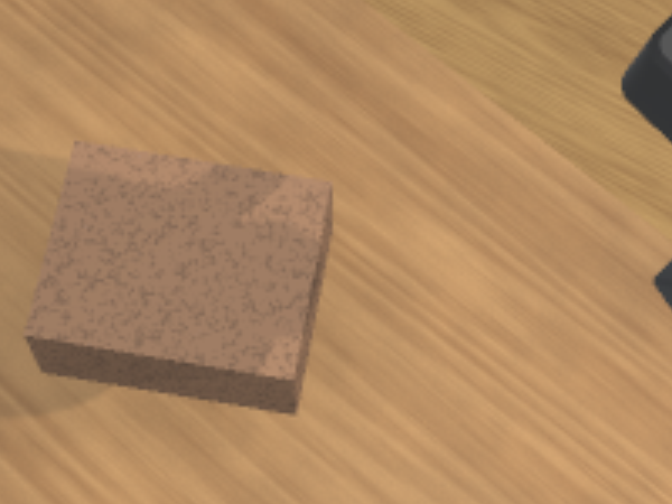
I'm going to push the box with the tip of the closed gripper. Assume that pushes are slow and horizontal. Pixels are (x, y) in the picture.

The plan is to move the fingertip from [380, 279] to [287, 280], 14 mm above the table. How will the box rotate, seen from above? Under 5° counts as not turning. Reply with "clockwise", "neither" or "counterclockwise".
neither

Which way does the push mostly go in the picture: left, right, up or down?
left
